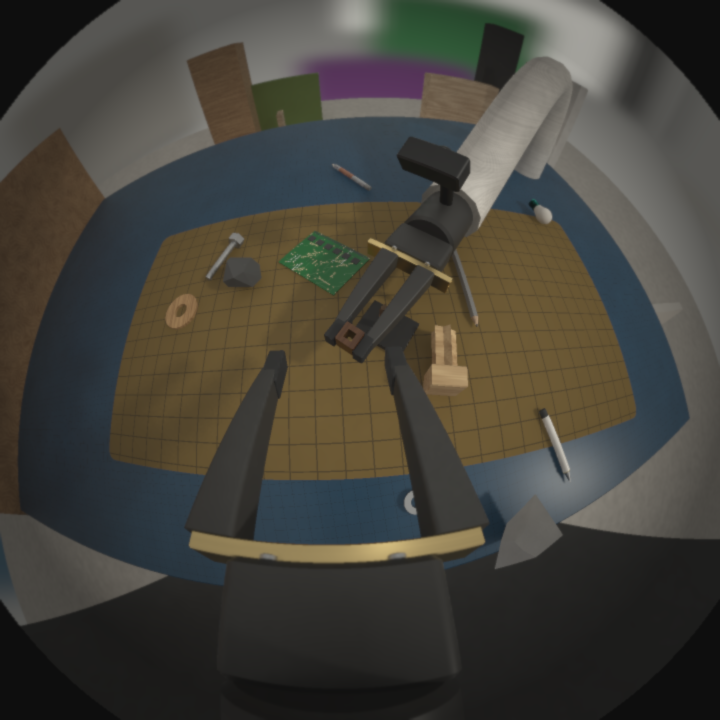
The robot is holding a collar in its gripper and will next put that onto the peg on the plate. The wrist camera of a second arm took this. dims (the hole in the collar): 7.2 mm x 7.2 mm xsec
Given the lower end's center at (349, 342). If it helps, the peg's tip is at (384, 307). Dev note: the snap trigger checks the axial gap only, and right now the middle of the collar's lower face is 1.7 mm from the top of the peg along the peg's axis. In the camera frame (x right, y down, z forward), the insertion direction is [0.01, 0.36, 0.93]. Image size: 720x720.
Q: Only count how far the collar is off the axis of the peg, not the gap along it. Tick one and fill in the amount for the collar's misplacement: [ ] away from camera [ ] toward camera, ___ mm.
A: Toward camera, 35.3 mm
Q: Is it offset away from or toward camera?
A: Toward
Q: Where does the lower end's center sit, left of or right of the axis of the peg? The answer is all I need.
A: Left
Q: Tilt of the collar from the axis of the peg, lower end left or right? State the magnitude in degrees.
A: 2.7° left
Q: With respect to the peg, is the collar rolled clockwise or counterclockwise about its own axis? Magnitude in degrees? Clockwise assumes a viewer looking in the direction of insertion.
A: 1.7° clockwise
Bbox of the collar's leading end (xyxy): [336, 329, 363, 355]
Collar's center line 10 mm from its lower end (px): (349, 338)
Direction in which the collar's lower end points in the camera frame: [-0.03, 0.23, 0.97]
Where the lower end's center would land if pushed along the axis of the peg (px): (350, 343)
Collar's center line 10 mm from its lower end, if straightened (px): (349, 337)
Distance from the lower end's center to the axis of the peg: 44.9 mm
